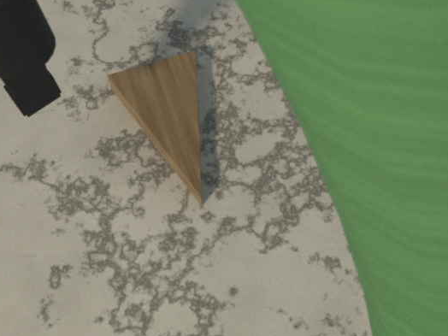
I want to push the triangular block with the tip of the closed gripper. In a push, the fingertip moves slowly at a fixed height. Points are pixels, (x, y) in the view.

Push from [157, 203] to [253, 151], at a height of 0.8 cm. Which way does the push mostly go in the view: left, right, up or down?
right

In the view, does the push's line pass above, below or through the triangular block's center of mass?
Below it

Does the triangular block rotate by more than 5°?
Yes
